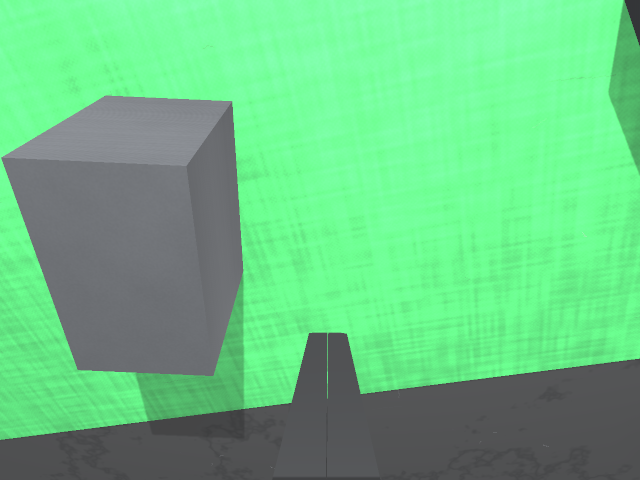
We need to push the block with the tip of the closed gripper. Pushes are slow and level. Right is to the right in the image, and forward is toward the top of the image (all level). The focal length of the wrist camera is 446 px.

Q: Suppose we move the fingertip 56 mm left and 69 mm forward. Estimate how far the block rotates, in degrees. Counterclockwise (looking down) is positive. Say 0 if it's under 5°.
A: 26
